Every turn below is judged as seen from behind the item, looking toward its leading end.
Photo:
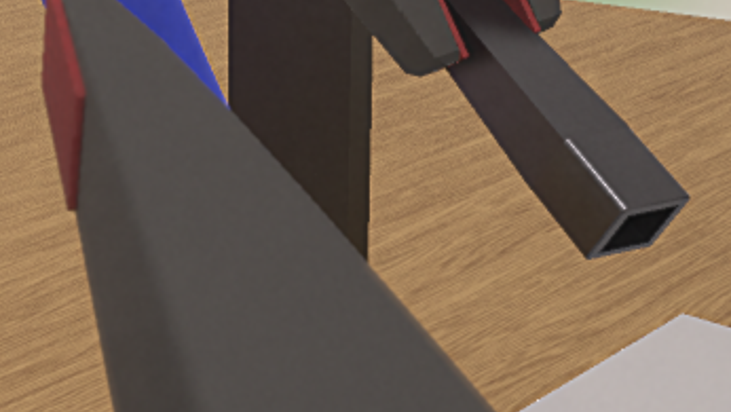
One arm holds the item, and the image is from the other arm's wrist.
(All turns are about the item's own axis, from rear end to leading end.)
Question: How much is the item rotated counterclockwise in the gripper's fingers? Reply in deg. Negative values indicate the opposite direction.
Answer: 16

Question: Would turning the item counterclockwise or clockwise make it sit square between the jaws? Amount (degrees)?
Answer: Clockwise, 16°
